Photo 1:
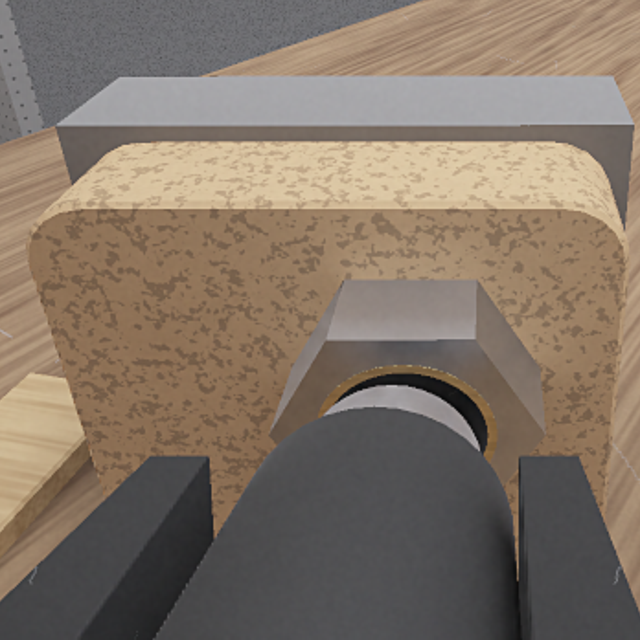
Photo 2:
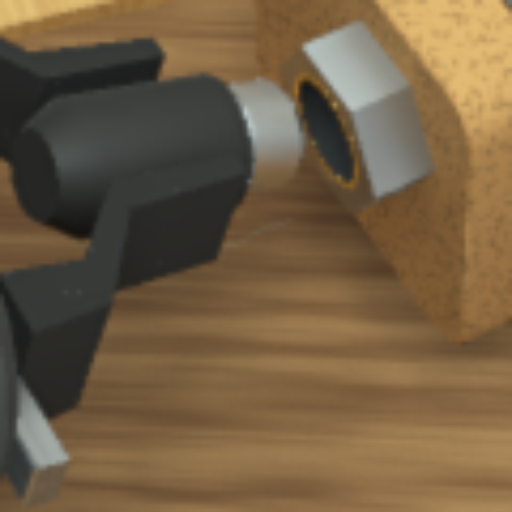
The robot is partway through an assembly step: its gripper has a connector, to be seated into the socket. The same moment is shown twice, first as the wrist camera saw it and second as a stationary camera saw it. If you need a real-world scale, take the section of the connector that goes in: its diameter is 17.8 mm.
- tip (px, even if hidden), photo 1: (395, 459)
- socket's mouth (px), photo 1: (407, 435)
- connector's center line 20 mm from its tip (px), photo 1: (365, 586)
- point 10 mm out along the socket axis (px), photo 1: (397, 508)
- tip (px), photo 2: (282, 130)
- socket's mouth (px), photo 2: (326, 131)
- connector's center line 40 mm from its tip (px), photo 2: (76, 167)
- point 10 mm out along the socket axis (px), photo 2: (274, 154)
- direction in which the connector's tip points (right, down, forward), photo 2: [0.86, -0.08, 0.50]
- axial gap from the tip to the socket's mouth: 8.4 mm
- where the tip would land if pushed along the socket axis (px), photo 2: (326, 111)
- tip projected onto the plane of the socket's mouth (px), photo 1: (404, 400)
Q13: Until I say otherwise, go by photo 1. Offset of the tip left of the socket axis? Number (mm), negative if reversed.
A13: 0.9
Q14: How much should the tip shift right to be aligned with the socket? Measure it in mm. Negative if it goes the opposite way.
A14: 0.9
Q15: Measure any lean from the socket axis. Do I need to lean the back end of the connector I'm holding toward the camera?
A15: No.
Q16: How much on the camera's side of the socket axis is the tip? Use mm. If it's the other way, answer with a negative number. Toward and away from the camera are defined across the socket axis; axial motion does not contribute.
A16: 5.1
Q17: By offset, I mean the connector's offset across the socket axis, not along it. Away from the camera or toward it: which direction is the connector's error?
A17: Toward the camera.
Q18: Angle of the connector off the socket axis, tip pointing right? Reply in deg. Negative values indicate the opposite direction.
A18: 2.6
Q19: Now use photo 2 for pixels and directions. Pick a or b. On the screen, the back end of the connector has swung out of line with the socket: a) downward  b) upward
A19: b
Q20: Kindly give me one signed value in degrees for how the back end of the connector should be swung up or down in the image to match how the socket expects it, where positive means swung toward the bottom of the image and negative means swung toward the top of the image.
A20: +11.2°
